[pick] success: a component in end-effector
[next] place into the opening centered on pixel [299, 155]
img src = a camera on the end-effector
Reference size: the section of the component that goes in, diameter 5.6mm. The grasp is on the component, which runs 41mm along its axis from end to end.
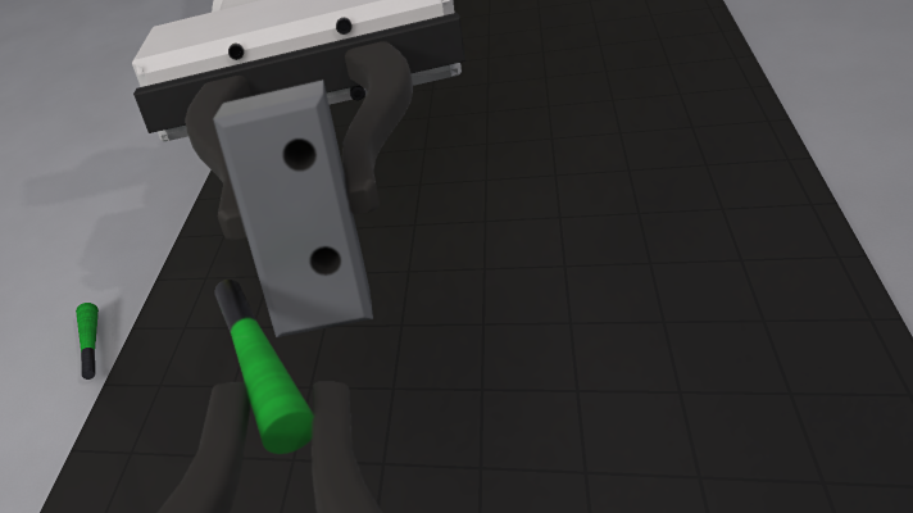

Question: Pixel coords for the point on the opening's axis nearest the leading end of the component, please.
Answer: [299, 157]

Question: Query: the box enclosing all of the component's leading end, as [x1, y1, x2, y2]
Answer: [215, 279, 238, 298]

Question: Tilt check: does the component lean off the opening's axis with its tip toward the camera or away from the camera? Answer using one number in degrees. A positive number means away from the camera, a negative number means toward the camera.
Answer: -7

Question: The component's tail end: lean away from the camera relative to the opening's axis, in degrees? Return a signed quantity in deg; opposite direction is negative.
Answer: 7

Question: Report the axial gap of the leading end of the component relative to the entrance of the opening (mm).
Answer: 1.6 mm

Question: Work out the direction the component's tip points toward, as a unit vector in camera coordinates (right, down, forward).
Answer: [-0.34, -0.55, 0.76]

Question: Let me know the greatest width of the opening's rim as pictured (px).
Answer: 32 px

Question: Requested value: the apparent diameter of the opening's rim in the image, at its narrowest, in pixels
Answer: 31 px

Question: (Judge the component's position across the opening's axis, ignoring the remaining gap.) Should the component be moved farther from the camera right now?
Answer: No

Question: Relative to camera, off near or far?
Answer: Far

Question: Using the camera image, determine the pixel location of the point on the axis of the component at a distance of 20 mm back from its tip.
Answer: [254, 351]

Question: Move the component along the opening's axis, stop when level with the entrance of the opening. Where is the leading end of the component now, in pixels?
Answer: [227, 285]

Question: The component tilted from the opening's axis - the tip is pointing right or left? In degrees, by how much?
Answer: left, 24 degrees

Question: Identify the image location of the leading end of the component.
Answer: [226, 289]

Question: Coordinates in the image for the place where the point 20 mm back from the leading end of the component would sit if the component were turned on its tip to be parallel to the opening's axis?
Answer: [213, 338]
